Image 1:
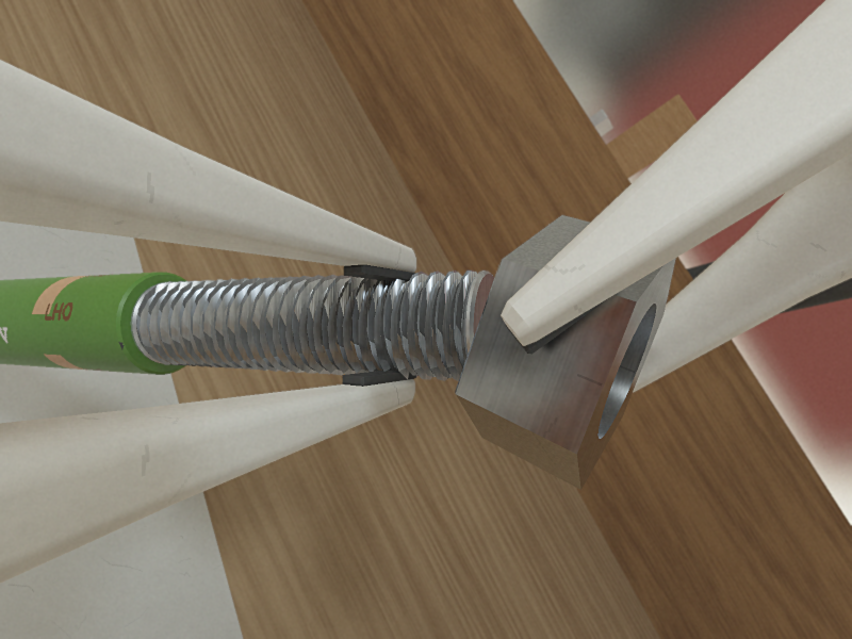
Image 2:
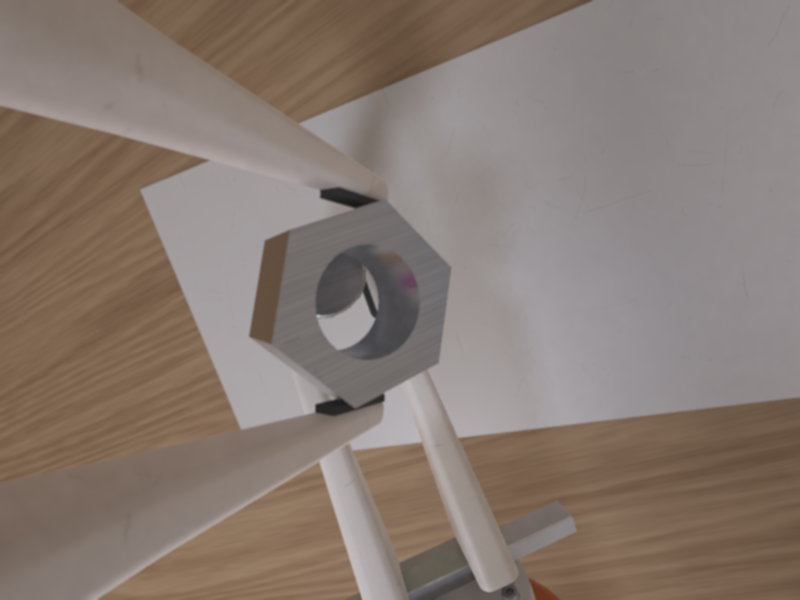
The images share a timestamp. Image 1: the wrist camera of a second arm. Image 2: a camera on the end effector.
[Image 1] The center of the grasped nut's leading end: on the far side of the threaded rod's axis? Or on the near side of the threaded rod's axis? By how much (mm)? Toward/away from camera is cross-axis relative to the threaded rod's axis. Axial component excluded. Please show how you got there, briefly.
Leading end at (518, 329), threaded rod at (489, 326)
Gap along the axis ≈ 6.6 mm
Pushed straight on, it lands at (478, 328)
Its miss has a component of 11.2 px to the near side
Scale that way ≈ 1.76 px/mm
Offset = 11.2 / 1.76 = 6.4 mm
Final answer: Near side, 6.4 mm
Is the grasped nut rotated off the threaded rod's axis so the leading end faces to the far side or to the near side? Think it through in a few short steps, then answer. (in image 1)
If it were straight, the grasped nut would be seen about 77° from end-on
It's seen about 71° from end-on
Its back end leans 77 - 71 = 6° to the near side, so its leading end points to the far side
Final answer: Far side
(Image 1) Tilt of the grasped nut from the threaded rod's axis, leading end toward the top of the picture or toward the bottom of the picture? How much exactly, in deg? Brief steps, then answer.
Leading end at (518, 329)
10 mm back along its center line: (580, 353)
If it were straight, that would be at (585, 330)
The difference has a component of 23.1 px toward the bottom of the picture
At about 6.79 px/mm, that's 23.1 / 6.79 = 3.4 mm
Its back end leans asin(3.4 / 10) = 20° that way, so its leading end points toward the top of the picture
Final answer: Up, 20°
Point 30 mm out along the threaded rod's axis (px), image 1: (684, 327)
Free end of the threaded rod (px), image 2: (321, 274)
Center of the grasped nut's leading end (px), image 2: (334, 301)
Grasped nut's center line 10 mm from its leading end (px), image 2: (354, 301)
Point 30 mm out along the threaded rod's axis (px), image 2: (318, 267)
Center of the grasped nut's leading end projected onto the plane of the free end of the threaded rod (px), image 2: (334, 300)
